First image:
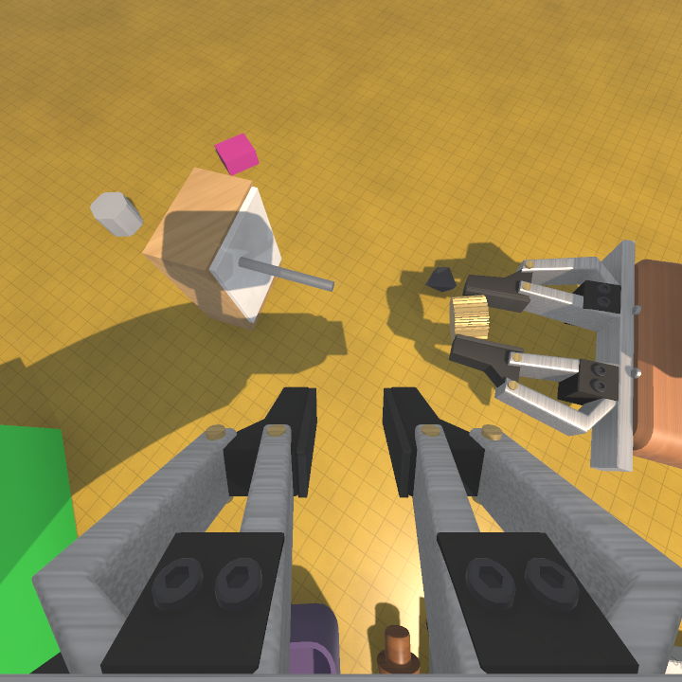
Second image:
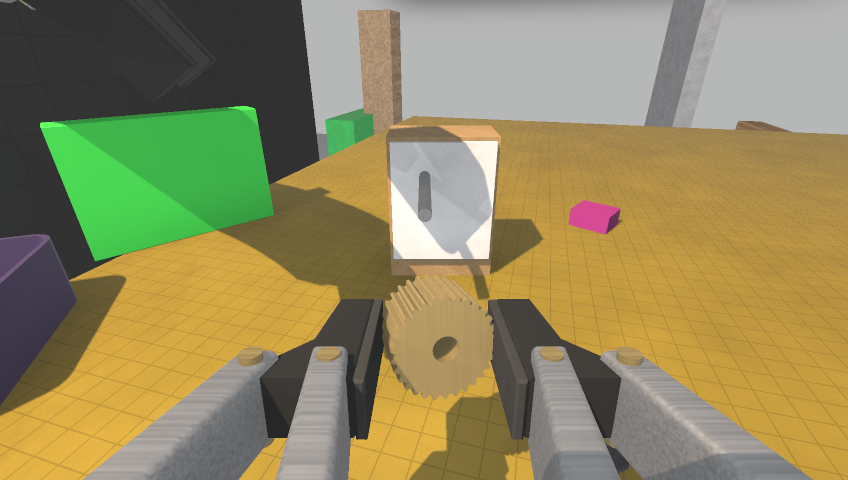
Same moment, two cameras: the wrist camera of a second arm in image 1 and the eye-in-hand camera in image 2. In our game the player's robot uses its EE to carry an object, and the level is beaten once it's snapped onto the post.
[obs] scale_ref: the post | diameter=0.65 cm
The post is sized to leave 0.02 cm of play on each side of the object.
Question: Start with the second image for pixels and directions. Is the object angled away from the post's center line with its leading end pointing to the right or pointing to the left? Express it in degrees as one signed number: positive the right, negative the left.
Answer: -15.2

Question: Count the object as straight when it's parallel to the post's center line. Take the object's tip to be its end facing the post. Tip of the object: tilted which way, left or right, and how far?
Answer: 15.2° to the left

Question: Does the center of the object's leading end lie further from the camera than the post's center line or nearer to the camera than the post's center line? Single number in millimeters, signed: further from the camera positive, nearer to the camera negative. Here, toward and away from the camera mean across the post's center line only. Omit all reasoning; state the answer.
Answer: 1.9

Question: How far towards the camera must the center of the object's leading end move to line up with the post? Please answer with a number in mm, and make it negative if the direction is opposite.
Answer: 1.9

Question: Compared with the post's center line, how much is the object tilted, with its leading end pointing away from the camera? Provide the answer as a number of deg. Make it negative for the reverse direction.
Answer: 12.4

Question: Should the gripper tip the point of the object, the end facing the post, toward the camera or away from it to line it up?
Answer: Toward the camera
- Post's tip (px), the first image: (332, 286)
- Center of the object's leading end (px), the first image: (452, 319)
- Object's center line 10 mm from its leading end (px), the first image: (470, 318)
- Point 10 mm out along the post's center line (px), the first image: (348, 290)
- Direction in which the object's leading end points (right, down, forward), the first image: [-0.97, 0.04, 0.23]
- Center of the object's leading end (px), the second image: (426, 320)
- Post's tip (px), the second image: (424, 215)
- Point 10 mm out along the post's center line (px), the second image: (424, 224)
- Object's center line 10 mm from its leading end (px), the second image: (437, 335)
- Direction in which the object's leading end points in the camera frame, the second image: [-0.26, -0.22, 0.94]
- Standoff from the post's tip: 74.1 mm
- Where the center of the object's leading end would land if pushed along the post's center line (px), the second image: (425, 219)
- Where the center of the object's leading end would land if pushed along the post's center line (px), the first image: (333, 287)

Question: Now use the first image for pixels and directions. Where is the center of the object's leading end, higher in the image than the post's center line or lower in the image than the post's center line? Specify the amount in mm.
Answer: 0.5 mm lower
